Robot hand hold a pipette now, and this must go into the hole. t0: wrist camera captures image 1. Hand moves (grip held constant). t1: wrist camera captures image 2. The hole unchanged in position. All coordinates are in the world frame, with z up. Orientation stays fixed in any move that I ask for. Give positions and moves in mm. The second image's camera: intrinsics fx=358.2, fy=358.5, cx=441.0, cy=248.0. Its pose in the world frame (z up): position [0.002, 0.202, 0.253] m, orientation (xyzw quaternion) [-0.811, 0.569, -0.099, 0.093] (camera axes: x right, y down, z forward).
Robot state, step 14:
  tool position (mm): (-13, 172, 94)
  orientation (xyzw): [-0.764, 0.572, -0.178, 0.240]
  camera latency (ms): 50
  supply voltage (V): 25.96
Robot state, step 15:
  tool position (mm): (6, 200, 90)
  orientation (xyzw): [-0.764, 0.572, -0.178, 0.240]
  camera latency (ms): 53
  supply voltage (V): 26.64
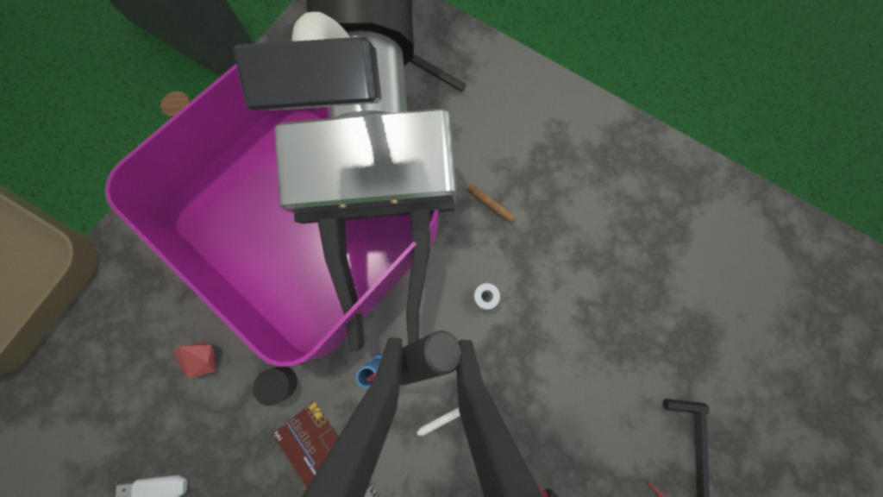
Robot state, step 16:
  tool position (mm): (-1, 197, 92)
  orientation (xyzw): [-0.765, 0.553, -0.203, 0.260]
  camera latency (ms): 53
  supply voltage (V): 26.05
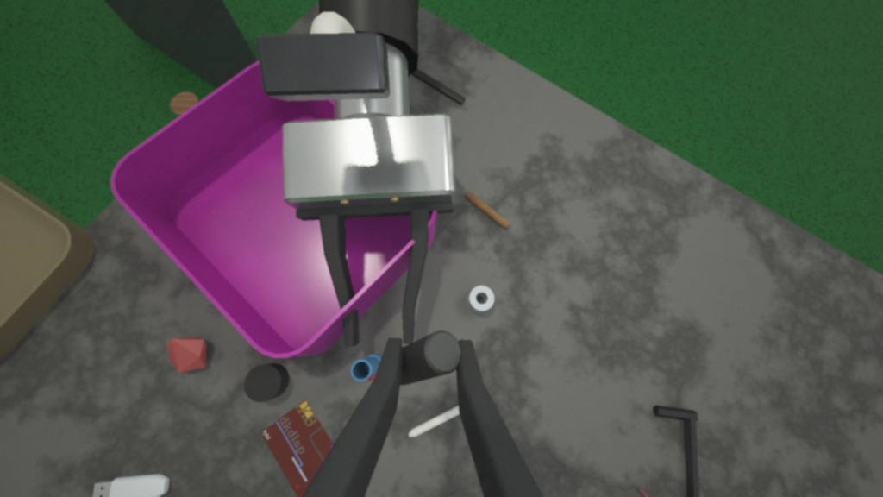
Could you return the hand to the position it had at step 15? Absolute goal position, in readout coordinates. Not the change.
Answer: (6, 200, 90)
